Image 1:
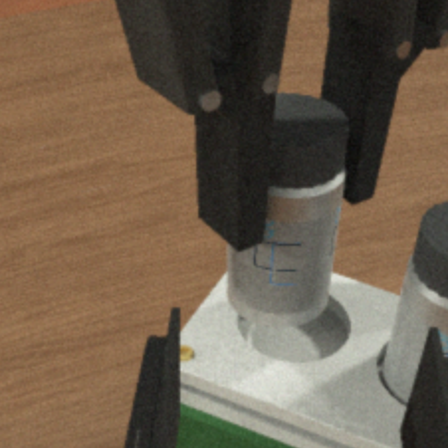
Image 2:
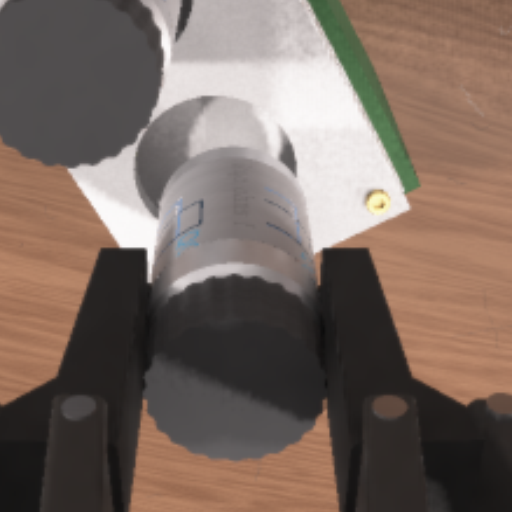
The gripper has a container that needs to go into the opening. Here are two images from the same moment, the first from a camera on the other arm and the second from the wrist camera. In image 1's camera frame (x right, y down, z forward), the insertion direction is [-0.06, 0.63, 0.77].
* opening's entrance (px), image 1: (294, 321)
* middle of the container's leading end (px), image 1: (277, 297)
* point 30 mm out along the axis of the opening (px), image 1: (303, 242)
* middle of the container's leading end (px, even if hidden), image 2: (233, 208)
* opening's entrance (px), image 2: (215, 171)
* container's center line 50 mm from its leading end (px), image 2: (234, 356)
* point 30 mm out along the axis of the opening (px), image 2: (212, 242)
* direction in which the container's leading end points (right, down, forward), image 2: [-0.01, -0.50, 0.86]
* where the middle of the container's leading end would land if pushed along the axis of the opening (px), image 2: (233, 190)
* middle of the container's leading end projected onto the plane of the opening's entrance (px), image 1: (275, 317)
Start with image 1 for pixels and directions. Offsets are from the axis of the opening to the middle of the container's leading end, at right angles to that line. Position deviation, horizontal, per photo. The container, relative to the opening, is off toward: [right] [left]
Left
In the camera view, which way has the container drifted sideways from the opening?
To the left
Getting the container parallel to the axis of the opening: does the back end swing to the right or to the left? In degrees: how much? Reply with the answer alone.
right, 1°
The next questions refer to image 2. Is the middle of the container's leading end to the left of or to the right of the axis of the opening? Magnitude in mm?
right, 3.8 mm
